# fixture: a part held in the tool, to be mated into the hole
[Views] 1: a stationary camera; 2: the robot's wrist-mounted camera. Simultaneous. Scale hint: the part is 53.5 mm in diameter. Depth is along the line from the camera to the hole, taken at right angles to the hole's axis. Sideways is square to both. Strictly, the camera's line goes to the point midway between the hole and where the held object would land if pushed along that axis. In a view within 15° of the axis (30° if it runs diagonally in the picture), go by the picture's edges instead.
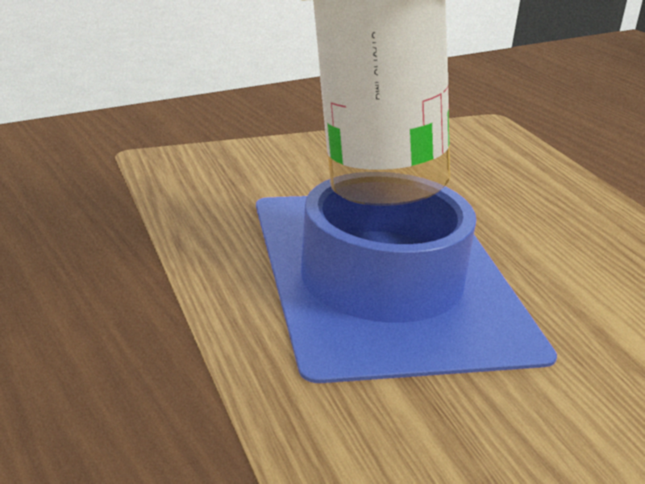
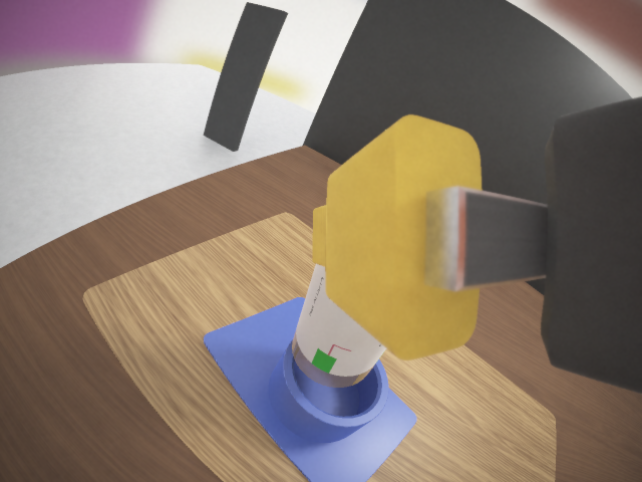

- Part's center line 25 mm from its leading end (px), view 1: [386, 129]
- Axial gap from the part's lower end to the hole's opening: 5.9 mm
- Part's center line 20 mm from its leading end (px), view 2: [341, 334]
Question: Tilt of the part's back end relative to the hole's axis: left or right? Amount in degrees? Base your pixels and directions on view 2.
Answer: 6° left
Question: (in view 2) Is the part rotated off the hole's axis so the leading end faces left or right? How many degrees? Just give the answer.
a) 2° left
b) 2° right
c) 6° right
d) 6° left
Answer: c
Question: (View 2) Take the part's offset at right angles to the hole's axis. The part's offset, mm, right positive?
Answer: -12.2 mm
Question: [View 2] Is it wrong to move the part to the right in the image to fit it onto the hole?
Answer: No
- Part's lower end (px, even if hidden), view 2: [332, 352]
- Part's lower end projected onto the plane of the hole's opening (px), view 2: [328, 356]
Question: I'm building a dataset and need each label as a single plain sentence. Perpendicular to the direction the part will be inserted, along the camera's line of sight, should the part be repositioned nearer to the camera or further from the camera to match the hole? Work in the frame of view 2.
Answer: It should be repositioned nearer to the camera.
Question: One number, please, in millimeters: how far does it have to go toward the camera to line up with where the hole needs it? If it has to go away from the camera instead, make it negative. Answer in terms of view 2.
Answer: +5.2 mm
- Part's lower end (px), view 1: [390, 182]
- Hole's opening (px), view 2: [339, 373]
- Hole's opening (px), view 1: [390, 207]
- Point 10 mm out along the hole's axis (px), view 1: [392, 187]
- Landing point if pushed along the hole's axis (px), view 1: [388, 194]
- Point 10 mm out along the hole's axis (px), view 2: [346, 365]
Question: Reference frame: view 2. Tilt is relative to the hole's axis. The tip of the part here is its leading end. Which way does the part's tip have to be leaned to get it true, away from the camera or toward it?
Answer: Toward
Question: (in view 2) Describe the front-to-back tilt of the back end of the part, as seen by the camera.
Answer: Leaning toward the camera
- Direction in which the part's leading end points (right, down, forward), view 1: [0.10, 0.89, 0.44]
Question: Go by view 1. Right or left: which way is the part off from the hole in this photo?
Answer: It's off to the left.
